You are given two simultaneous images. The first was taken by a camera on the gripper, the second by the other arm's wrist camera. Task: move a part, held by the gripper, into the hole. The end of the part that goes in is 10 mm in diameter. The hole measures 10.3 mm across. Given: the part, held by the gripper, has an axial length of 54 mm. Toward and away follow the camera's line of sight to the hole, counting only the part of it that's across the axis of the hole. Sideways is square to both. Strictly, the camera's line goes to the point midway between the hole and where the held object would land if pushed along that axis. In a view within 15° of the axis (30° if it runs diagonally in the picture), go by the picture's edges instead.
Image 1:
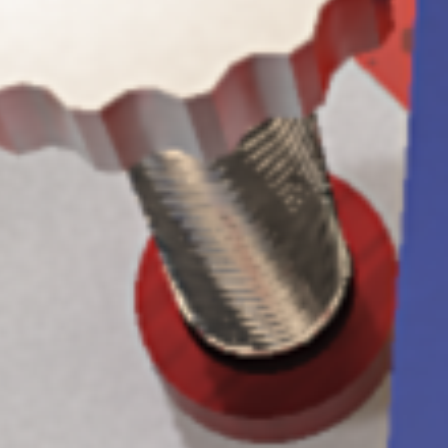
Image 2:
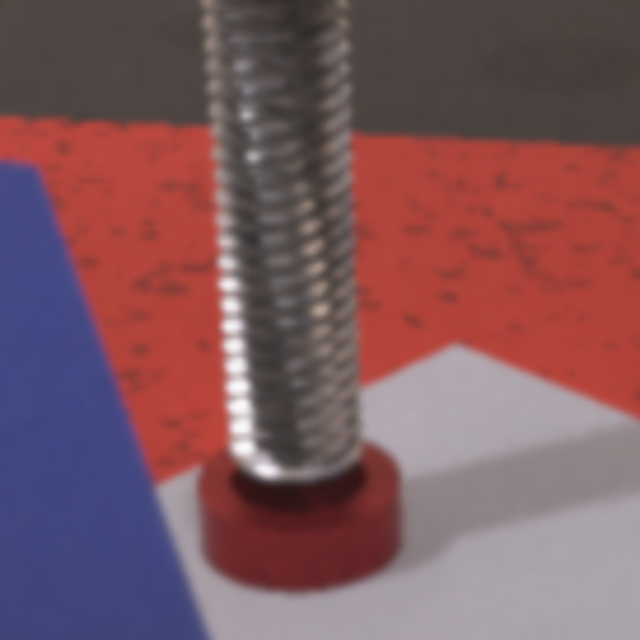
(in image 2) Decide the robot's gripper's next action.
It's lined up and straight, so push it straight in.

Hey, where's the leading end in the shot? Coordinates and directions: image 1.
x=262, y=272

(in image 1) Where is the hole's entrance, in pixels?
x=267, y=286

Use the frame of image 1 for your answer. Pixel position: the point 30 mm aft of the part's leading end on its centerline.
x=198, y=65

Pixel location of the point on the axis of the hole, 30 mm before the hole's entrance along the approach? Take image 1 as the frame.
x=206, y=85

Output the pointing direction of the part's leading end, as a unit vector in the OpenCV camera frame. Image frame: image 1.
[-0.02, 0.52, 0.86]

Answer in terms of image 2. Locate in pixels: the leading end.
x=297, y=449

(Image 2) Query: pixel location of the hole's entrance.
x=298, y=478

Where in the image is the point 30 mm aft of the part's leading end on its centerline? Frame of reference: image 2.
x=277, y=61

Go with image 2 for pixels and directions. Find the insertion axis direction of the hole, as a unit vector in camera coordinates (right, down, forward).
[0.05, 0.93, 0.36]

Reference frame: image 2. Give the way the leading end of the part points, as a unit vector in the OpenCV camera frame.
[0.05, 0.93, 0.36]

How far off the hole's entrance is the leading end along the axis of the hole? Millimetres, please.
2.4 mm

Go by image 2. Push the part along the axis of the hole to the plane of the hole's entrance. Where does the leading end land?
x=298, y=478

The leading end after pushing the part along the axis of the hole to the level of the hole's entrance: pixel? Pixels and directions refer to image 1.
x=266, y=286
